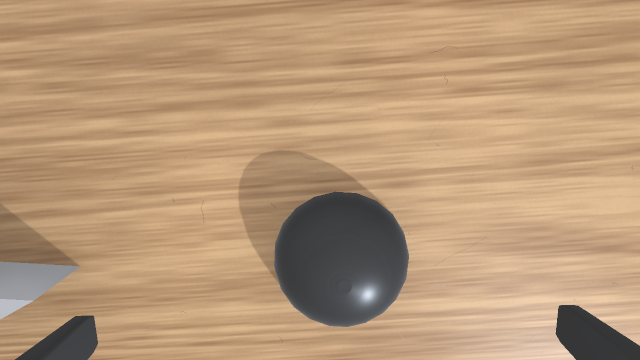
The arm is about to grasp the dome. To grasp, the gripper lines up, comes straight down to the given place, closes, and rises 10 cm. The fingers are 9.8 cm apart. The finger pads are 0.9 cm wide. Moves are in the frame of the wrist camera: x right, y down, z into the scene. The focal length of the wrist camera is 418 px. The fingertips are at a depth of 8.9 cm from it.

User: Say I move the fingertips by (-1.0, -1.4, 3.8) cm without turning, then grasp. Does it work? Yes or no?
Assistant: No
